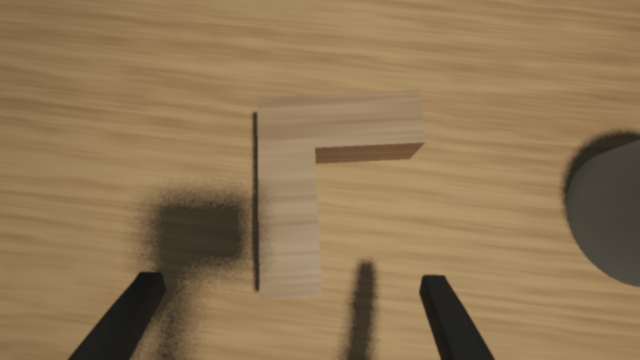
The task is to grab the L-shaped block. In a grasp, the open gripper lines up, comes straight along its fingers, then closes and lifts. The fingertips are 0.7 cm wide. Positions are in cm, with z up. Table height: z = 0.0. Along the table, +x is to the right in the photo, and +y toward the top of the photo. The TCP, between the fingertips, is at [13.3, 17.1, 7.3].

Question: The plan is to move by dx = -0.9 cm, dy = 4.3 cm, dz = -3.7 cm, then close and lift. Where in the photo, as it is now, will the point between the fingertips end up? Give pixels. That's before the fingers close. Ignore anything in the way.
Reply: [282, 186]

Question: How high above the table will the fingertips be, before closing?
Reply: 3.6 cm

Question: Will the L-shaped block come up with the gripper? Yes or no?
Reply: No

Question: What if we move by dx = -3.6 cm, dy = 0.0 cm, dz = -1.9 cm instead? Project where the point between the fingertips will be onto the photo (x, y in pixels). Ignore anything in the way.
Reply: [210, 279]

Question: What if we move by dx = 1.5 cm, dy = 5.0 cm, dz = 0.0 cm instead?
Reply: [332, 150]

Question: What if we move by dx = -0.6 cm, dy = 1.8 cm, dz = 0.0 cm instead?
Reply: [278, 232]

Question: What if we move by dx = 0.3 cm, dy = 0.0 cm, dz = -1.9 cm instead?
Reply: [302, 279]

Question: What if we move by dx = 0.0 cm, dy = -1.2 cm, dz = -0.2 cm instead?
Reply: [292, 317]

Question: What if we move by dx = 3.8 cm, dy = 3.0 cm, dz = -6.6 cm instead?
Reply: [368, 219]

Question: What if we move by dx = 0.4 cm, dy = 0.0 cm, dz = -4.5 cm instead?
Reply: [308, 275]
